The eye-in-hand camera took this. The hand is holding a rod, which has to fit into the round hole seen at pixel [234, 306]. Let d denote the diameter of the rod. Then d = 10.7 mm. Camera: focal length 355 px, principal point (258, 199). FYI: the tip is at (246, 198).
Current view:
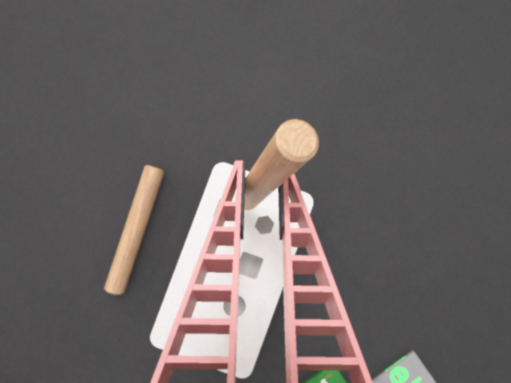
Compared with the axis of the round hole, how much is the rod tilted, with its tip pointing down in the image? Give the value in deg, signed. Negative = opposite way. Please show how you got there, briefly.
Tip at (246, 198)
50 mm back along its center line: (276, 164)
If it were straight, that would be at (243, 192)
The difference has a component of 28.5 px up in the image
At about 3.46 px/mm, that's 28.5 / 3.46 = 8.2 mm
Its tail end leans asin(8.2 / 50) = 9° that way, so its tip points down in the image
Final answer: 9

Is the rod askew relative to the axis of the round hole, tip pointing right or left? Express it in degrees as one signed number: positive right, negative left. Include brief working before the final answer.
Tip at (246, 198)
50 mm back along its center line: (276, 164)
If it were straight, that would be at (243, 192)
The difference has a component of 33.2 px right
At about 3.47 px/mm, that's 33.2 / 3.47 = 9.6 mm
Its tail end leans asin(9.6 / 50) = 11° that way, so its tip points left
Final answer: -11

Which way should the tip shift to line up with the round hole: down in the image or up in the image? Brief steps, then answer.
Tip at (246, 198), round hole at (234, 306)
Gap along the axis ≈ 24.1 mm
Pushed straight in, it lands at (247, 199)
Its miss has a component of 106.3 px up in the image
Scale that way ≈ 2.04 px/mm
Offset = 106.3 / 2.04 = 52.1 mm
Final answer: Down
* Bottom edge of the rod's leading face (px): (247, 208)
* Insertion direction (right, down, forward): [-0.01, 0.03, 1.00]
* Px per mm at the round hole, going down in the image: 2.1
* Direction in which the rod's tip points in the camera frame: [-0.20, 0.19, 0.96]
